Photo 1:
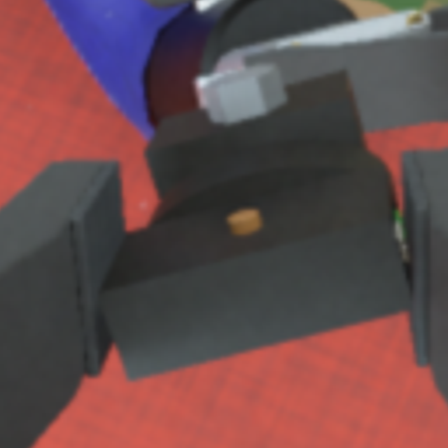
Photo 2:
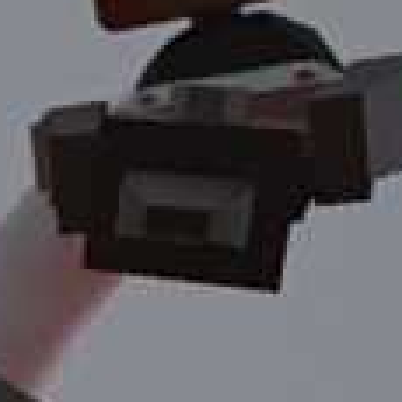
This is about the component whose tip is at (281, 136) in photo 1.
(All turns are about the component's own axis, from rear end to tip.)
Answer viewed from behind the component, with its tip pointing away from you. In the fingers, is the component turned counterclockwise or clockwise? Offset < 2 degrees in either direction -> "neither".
counterclockwise

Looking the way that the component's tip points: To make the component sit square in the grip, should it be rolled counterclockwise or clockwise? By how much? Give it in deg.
13 degrees clockwise
